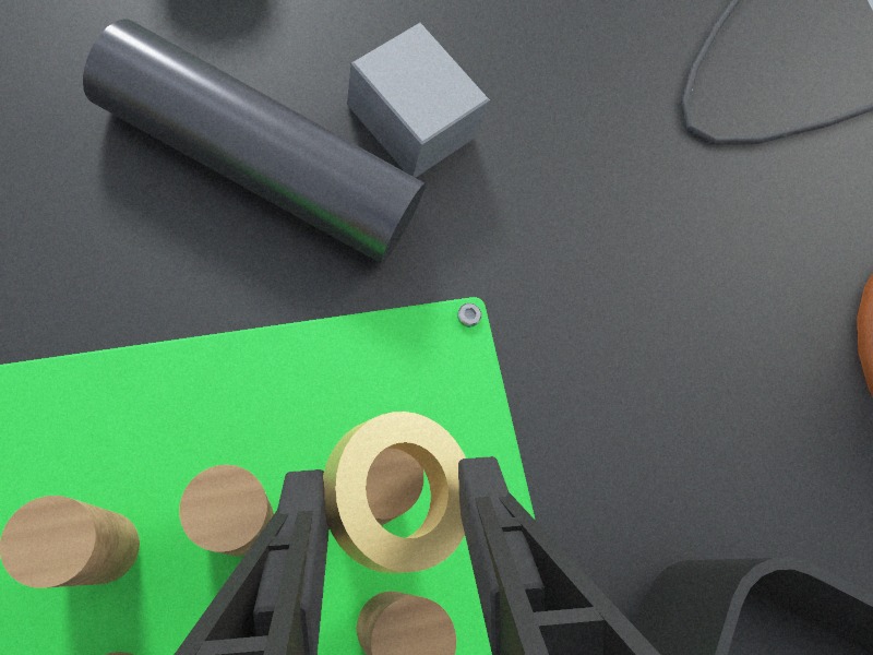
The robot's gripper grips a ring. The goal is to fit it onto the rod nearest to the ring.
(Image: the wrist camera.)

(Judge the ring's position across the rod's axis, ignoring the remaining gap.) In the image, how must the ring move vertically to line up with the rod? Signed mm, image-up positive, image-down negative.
+4 mm
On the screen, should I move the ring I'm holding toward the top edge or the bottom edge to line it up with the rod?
top
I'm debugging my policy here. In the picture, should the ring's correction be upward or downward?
Upward
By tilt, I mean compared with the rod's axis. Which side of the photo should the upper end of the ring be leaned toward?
The left.
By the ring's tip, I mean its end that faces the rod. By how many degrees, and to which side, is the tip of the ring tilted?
21.5° to the left
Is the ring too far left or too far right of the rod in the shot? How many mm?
Right, 1 mm
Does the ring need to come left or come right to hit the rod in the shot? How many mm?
Left, 1 mm
